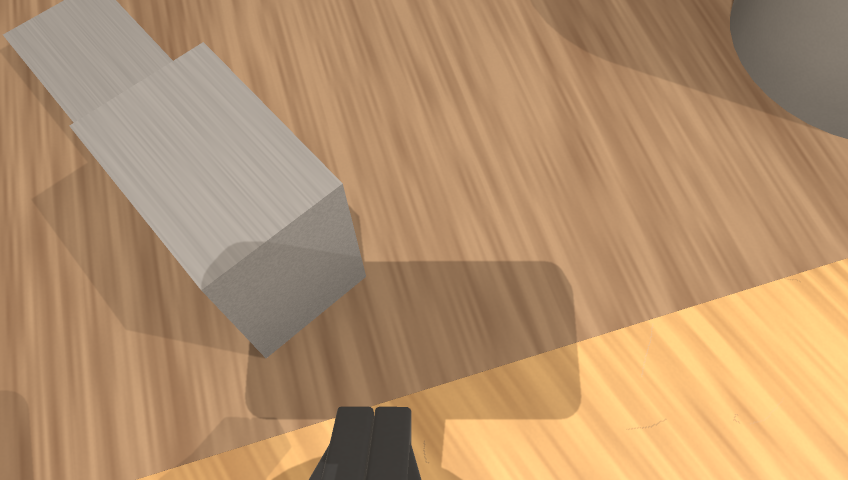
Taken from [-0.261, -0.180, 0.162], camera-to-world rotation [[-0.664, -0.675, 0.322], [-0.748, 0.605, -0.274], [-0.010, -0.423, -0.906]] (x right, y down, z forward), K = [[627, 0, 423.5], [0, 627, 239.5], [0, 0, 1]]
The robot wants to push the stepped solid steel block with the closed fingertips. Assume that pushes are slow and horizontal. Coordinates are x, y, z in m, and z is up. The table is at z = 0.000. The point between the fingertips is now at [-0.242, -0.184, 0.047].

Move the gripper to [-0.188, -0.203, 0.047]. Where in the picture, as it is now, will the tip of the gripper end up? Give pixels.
[280, 172]

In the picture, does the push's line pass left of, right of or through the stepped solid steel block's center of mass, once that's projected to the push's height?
Right of it

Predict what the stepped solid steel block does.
It slides, and turns counterclockwise by about 5° (seen from above).
